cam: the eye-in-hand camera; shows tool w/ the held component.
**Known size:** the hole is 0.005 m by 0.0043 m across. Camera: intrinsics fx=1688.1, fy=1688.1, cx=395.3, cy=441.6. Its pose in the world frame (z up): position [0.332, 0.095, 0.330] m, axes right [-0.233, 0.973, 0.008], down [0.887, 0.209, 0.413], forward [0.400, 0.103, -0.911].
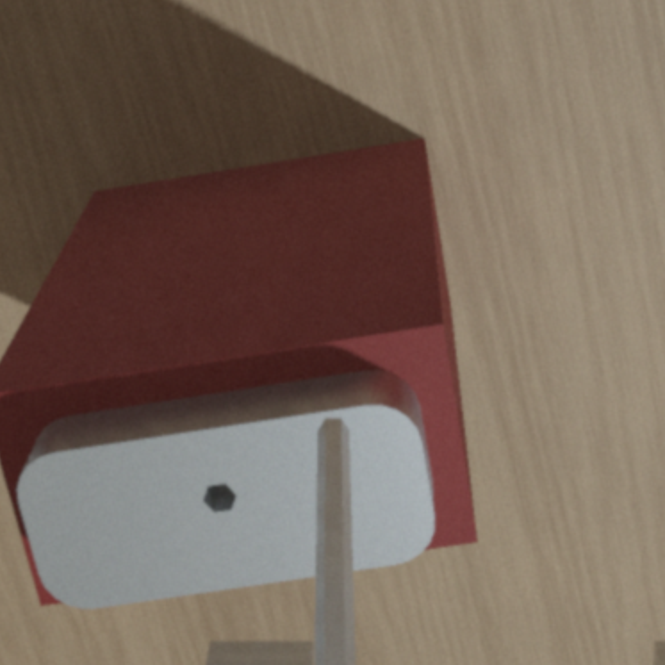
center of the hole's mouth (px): [219, 498]
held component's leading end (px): [333, 429]
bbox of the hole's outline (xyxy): [203, 483, 236, 512]
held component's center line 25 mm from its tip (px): [334, 517]
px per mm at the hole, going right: 7.0
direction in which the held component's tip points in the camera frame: [-0.04, -0.43, 0.90]
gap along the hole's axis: 9.1 mm
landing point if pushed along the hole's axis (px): [335, 403]
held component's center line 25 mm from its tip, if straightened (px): [328, 514]

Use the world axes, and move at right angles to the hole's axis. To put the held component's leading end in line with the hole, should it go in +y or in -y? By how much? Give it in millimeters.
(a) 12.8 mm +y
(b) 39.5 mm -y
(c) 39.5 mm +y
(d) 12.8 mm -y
d

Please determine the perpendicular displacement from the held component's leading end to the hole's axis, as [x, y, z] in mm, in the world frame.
[18.1, -12.8, 0.0]

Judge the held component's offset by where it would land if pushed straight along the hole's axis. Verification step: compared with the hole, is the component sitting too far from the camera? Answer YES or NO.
NO

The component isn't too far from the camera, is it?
No, it isn't.

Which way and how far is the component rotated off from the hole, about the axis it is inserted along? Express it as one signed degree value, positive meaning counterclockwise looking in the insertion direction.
-9°

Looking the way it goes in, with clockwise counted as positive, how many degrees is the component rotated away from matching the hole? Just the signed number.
+9

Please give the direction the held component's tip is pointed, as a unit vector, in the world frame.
[-0.01, -0.03, -1.00]

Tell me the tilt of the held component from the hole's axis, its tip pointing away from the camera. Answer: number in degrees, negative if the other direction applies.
-1

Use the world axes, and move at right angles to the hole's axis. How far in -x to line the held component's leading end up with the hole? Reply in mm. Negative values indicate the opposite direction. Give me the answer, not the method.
-18.1

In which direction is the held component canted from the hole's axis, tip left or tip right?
left

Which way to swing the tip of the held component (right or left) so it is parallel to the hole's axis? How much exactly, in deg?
2 degrees right
